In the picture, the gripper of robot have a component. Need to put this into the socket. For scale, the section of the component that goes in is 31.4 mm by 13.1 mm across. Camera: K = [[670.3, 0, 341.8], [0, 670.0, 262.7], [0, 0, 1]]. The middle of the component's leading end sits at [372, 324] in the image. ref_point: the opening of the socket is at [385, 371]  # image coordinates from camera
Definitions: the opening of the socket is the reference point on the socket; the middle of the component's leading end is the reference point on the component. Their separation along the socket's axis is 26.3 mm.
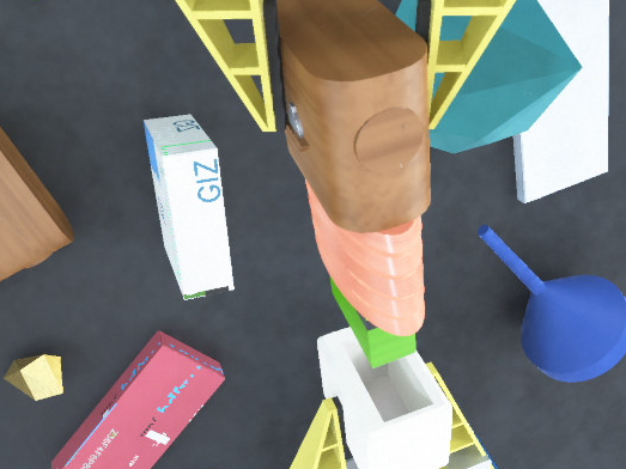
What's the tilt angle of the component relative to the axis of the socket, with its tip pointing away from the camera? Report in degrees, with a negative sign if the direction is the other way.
1
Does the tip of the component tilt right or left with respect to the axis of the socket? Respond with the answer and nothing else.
right
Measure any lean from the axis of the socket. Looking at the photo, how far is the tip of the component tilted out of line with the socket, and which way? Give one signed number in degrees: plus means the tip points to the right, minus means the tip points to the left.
3°
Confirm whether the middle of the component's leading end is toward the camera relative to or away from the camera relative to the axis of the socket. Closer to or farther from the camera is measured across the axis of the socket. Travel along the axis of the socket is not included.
toward
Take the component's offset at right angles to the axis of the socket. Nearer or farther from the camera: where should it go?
farther
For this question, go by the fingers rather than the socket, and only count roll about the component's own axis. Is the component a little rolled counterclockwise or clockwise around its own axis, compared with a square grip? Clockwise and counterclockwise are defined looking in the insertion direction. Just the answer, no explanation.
counterclockwise
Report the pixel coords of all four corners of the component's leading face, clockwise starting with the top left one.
[335, 298], [372, 285], [414, 353], [372, 368]
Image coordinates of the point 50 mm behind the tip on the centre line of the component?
[356, 184]
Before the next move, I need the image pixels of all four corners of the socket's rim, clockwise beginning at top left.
[341, 342], [386, 327], [434, 404], [383, 422]
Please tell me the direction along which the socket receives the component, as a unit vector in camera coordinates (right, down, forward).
[0.06, 0.75, 0.66]
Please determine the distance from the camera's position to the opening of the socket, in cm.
21.8 cm
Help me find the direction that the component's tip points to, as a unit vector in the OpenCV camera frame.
[0.11, 0.73, 0.67]
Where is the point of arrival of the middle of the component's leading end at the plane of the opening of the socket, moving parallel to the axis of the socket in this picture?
[375, 381]
